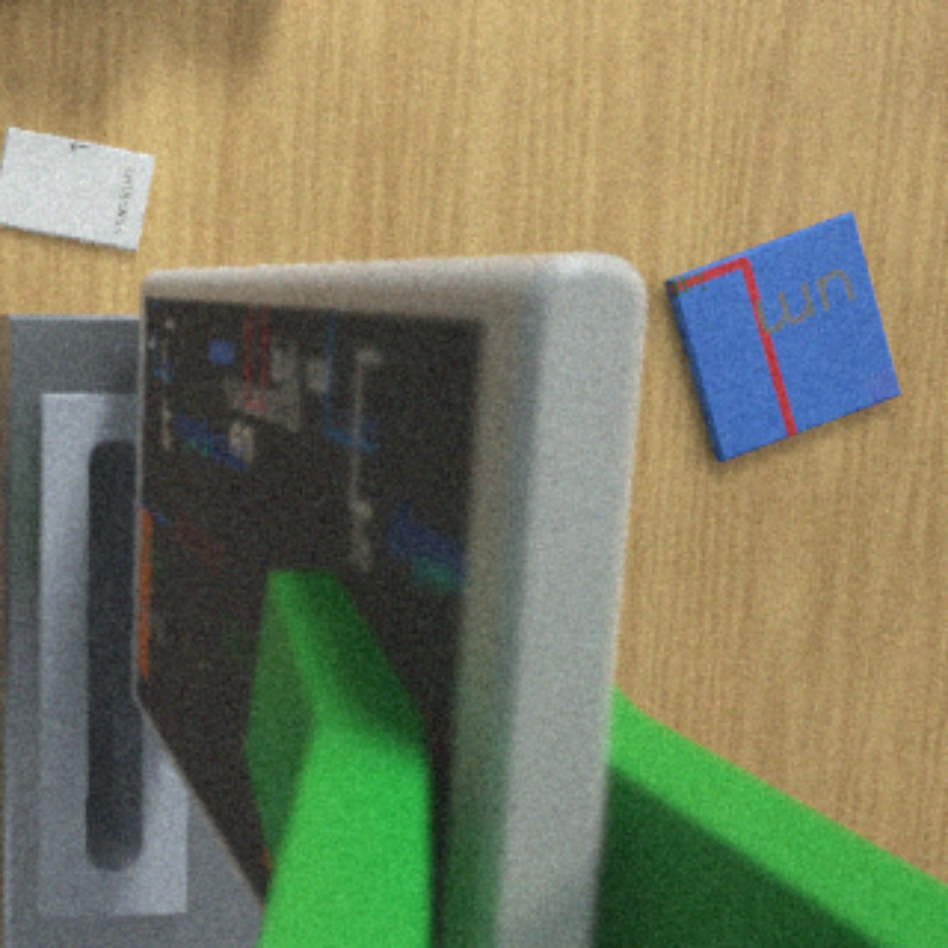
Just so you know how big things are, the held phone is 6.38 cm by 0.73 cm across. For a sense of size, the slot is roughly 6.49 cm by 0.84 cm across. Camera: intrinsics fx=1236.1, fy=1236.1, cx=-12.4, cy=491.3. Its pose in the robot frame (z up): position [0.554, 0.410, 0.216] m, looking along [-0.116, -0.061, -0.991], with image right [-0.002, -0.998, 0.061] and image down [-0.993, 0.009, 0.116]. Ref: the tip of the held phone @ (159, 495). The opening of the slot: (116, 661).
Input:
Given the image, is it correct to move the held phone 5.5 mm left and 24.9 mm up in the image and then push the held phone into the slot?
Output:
Not yet. That move goes the wrong way. Swing the held phone's back end 3° up in the image, pivoting on its tip. Move the held phone 5.5 mm left and 24.9 mm down in the image. Then guide it straight in.
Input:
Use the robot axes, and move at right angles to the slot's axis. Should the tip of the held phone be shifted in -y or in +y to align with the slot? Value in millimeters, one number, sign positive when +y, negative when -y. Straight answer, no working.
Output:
5.6
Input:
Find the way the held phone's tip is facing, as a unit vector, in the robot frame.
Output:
[0.05, 0.02, -1.00]
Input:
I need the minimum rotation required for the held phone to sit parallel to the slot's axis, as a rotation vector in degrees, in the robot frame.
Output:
[-1, 3, 0]
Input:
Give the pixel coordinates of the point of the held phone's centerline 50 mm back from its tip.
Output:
(262, 577)
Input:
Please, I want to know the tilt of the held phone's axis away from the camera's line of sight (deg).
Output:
16°
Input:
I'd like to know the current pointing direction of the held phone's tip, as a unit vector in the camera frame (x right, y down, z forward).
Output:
[-0.08, -0.17, 0.98]
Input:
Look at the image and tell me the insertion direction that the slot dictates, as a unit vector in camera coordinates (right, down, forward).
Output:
[-0.06, -0.12, 0.99]
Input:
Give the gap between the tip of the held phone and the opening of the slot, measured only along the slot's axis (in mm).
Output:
2.1 mm
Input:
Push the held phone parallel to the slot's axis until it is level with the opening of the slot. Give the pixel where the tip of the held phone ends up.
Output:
(156, 493)
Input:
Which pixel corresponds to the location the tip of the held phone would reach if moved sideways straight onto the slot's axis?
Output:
(118, 664)
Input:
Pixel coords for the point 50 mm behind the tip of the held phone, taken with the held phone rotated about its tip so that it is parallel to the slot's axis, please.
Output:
(255, 552)
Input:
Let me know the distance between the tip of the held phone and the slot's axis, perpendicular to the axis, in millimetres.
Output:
25.5 mm
